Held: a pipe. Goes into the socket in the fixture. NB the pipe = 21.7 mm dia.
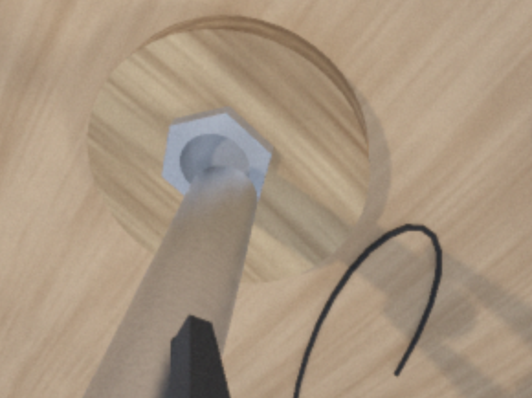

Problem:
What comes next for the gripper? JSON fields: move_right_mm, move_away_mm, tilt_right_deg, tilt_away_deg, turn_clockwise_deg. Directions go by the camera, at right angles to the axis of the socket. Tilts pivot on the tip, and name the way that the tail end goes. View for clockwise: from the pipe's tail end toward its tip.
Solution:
{"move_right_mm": -6.3, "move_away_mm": -2.1, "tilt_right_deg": 0, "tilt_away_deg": 9, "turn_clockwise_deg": 0}
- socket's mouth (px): (214, 165)
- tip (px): (222, 198)
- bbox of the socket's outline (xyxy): [179, 133, 249, 196]
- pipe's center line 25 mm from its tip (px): (211, 231)
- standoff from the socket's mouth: 13.4 mm
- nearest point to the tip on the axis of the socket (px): (205, 185)
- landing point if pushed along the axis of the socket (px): (230, 178)
